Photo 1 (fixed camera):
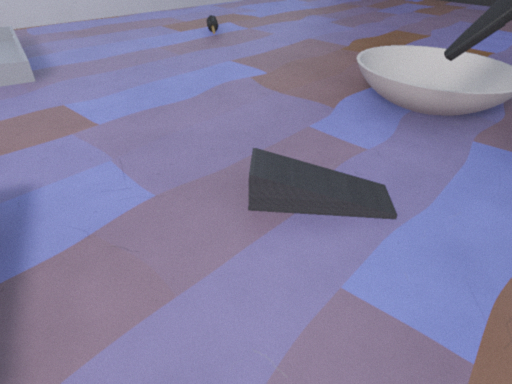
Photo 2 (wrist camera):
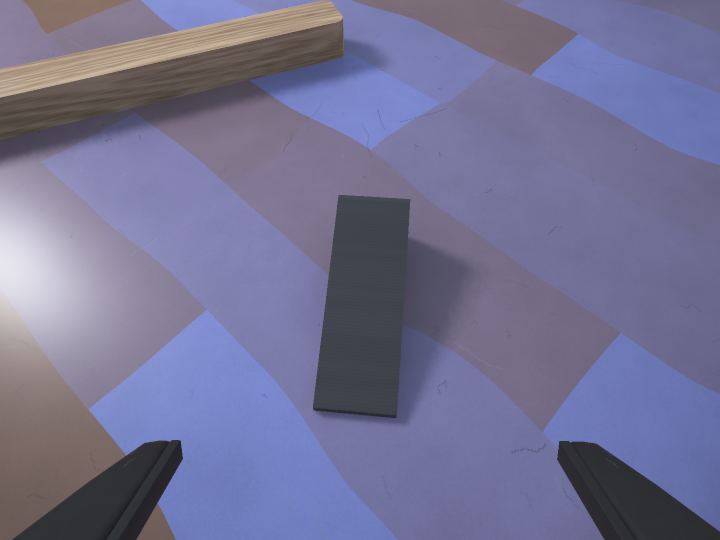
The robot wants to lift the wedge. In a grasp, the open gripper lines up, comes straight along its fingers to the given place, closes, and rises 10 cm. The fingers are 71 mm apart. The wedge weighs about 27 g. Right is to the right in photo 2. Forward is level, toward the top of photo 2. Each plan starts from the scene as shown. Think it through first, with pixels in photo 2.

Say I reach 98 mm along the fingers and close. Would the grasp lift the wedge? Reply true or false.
Open fingertips: [276, 291] and [460, 291]
Their height above the table: 6 mm
Way in: clear.
The fingers overlap it by 12 mm from their tips.
Width at the pads: 28 mm
Once gripped, the pads press on it about 5° from head-on.
Weight: about 27 g
Center of mass: [367, 279]
The pads can hold that.
Answer: true

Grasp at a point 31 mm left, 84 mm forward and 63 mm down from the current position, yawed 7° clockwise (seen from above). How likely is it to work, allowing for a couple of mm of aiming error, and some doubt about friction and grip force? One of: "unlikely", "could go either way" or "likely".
Open fingertips: [203, 264] and [378, 282]
Their height above the table: 6 mm
Way in: a finger hits the wedge at [377, 296].
Answer: unlikely

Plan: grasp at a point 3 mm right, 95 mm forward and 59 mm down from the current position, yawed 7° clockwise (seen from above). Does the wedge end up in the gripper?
Open fingertips: [287, 236] and [463, 253]
Their height above the table: 10 mm
Way in: clear.
The fingers overlap it by 13 mm from their tips.
Width at the pads: 28 mm
Once gripped, the pads press on it head-on.
Weight: about 27 g
Center of mass: [367, 279]
The pads can hold that.
Answer: Yes.

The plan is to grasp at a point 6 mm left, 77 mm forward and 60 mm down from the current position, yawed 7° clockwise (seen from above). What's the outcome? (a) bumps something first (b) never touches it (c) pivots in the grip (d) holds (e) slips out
Open fingertips: [261, 273] and [445, 293]
Their height above the table: 10 mm
Way in: clear.
The fingers overlap it by 8 mm from their tips.
Width at the pads: 28 mm
Once gripped, the pads press on it head-on.
Weight: about 27 g
Center of mass: [367, 279]
The pads can hold that.
Answer: d

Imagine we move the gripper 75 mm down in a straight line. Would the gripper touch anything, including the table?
Path of the gripper's tip: [368, 448] to [369, 511]
Height above the table: 69 mm to -5 mm
After 69 mm, a finger hits the table at [252, 512].
Answer: Yes

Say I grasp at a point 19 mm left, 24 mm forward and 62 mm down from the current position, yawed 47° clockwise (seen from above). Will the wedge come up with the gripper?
Open fingertips: [247, 349] and [387, 511]
Their height above the table: 7 mm
Way in: clear.
Between the pads: nothing. They close 6 mm short of it.
Answer: No.
